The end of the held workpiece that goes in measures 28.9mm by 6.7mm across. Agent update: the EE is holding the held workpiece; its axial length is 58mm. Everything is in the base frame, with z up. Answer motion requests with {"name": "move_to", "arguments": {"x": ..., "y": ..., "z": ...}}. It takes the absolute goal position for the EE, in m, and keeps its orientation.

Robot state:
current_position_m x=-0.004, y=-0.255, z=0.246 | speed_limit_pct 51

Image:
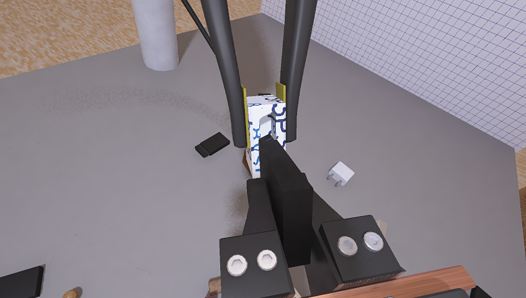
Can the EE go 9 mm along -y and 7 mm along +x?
{"name": "move_to", "arguments": {"x": 0.003, "y": -0.264, "z": 0.246}}
